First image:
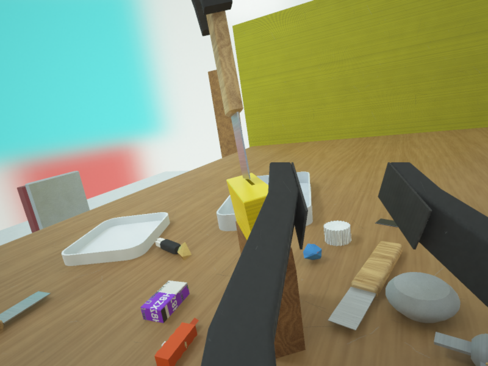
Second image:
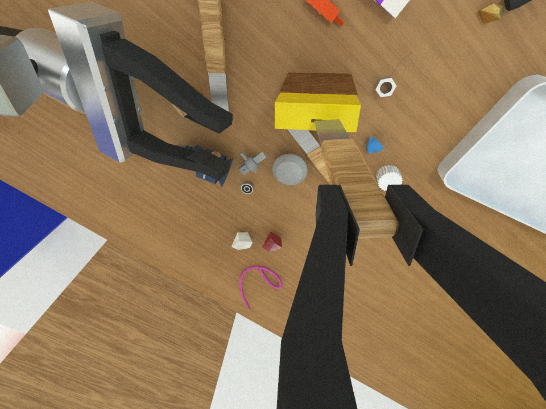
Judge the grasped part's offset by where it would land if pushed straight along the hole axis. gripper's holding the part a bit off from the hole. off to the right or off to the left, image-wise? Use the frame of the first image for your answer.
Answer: to the left
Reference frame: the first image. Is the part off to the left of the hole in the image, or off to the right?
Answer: It's off to the left.
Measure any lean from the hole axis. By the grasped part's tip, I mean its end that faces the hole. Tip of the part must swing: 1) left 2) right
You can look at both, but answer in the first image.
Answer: 2
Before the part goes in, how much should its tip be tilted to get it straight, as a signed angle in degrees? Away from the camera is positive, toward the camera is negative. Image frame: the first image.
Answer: +9°
